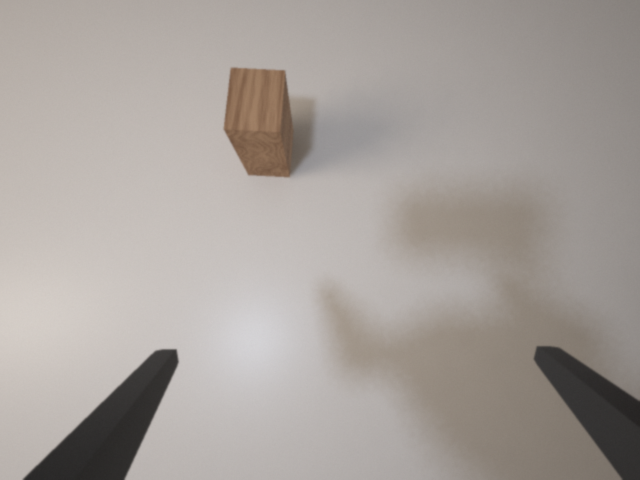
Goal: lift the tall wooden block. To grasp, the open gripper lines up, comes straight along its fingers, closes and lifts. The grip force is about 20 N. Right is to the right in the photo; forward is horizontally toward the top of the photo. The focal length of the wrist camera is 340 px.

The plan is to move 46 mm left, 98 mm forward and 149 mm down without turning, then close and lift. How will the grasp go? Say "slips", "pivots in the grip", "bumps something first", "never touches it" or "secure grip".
never touches it
